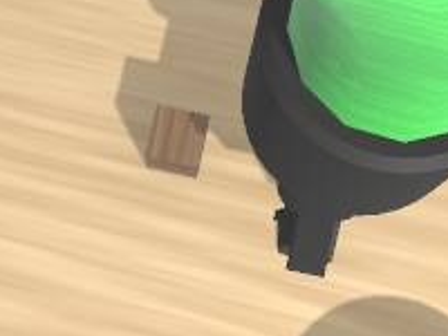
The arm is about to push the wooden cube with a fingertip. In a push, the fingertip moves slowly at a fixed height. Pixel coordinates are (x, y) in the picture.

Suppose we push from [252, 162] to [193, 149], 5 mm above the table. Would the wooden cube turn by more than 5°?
No
